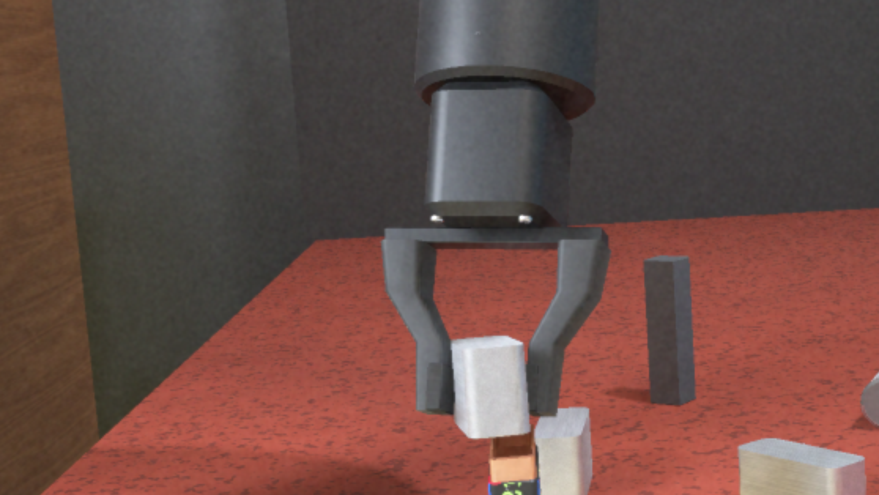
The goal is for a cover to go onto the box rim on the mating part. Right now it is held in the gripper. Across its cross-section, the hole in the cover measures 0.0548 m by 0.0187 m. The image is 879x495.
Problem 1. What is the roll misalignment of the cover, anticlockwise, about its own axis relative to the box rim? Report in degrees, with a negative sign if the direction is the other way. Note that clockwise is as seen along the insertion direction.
+9
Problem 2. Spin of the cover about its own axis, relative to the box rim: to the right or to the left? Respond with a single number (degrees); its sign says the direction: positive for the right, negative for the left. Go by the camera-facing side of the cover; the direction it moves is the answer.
+9
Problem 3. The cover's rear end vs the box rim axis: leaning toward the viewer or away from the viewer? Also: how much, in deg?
Away, 6°
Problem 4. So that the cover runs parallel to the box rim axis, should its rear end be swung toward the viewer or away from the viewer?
Toward
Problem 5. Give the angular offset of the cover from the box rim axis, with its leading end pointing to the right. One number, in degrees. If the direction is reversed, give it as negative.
+1
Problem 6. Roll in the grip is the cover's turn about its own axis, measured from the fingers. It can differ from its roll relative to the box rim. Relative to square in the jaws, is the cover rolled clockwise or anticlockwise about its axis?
Anticlockwise
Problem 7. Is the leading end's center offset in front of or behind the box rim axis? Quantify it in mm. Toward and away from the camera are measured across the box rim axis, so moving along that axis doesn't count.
Can't tell exactly from this view: somewhere between 9.0 mm in front and 2.0 mm behind. A closer look or another angle would help.
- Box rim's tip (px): (512, 441)
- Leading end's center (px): (491, 427)
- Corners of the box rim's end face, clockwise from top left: (491, 426), (534, 423), (534, 457), (489, 460)
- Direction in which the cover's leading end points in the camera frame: [0.07, 1.00, 0.05]
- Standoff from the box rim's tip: 6.1 mm
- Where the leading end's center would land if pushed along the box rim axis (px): (492, 443)
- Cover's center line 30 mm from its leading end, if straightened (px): (486, 350)
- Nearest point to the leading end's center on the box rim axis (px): (511, 425)
